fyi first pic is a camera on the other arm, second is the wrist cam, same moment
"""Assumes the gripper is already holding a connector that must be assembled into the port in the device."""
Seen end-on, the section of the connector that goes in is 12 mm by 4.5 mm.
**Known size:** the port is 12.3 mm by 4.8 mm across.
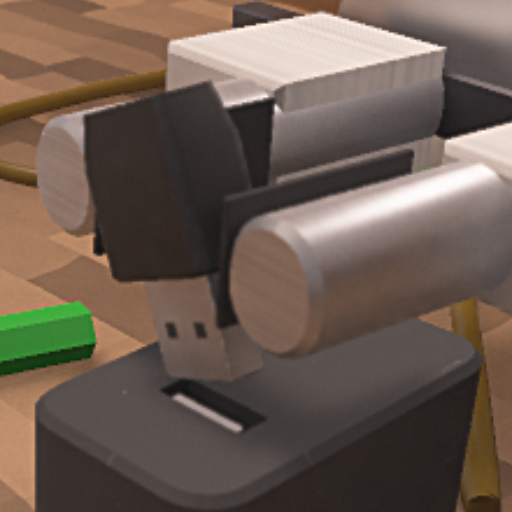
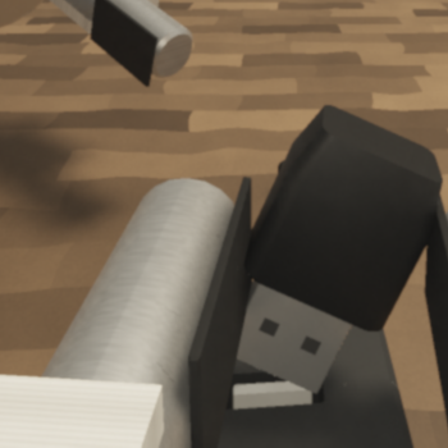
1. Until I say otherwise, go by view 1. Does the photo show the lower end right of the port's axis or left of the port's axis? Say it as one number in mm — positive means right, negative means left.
0

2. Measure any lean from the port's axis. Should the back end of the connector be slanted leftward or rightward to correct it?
It should be slanted rightward.

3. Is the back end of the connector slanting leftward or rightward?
It slants leftward.

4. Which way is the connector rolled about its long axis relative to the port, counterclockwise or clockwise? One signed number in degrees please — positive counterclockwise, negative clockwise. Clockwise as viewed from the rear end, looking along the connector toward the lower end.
-8

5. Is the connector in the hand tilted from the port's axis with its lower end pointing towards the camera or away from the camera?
Towards

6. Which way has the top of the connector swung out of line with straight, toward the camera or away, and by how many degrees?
Away from the camera, 16°

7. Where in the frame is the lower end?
(214, 373)

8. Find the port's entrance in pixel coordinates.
(212, 404)

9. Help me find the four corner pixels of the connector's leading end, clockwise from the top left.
(166, 378), (197, 365), (265, 369), (232, 382)

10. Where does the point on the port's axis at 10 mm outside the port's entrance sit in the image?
(218, 324)

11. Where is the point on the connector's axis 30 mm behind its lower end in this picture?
(147, 106)

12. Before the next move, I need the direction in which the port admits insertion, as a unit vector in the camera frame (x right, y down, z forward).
[0.01, 0.88, 0.47]

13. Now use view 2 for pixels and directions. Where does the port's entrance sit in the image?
(272, 388)

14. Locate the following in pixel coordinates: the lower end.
(272, 360)

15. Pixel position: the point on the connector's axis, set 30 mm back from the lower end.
(377, 148)

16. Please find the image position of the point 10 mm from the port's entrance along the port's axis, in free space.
(272, 316)

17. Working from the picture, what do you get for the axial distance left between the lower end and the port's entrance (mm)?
4 mm

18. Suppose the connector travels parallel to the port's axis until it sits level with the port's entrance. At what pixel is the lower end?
(272, 387)

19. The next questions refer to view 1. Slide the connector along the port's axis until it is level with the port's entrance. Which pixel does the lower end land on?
(212, 404)

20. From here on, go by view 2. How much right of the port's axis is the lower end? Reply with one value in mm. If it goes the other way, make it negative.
0

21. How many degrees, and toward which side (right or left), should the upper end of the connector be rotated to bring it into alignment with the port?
24° to the left

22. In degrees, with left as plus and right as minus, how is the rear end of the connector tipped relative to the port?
-24°
